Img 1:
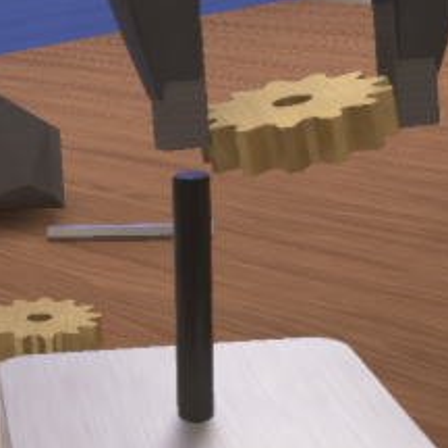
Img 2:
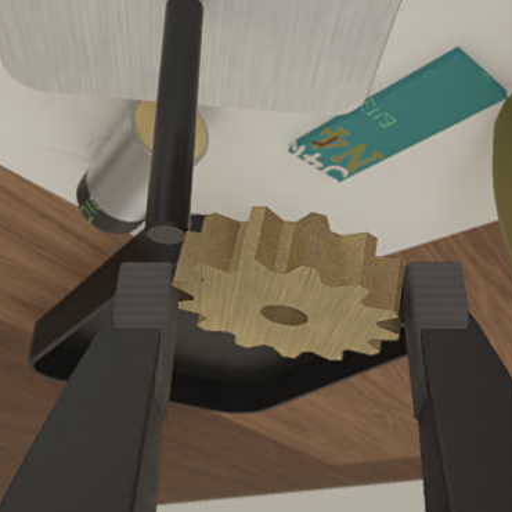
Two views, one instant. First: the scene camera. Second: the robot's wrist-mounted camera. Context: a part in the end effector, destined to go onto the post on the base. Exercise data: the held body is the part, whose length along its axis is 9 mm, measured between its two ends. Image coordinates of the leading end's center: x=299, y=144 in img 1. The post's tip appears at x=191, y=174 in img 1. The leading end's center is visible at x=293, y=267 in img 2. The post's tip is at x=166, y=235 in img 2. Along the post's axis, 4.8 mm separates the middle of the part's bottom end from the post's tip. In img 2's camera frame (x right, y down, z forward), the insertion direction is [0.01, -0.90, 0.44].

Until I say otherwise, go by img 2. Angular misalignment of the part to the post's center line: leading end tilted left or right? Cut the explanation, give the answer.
Right
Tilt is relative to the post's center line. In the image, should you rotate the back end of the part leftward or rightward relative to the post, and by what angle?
Rightward, 10°
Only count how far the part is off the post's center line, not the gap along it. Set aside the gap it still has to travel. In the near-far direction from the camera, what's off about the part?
It's too far from the camera.
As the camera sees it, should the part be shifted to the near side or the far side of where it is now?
the near side
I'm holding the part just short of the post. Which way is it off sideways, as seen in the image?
Right.
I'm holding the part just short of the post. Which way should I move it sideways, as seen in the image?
Left.
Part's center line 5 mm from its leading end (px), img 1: x=295, y=120
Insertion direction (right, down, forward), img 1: [0.07, 0.97, 0.25]
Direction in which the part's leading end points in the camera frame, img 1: [0.24, 0.94, 0.26]
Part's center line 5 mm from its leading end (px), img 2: x=288, y=292
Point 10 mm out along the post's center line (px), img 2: x=162, y=287
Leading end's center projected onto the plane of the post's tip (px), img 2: x=293, y=242
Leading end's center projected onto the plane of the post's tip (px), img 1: x=299, y=167
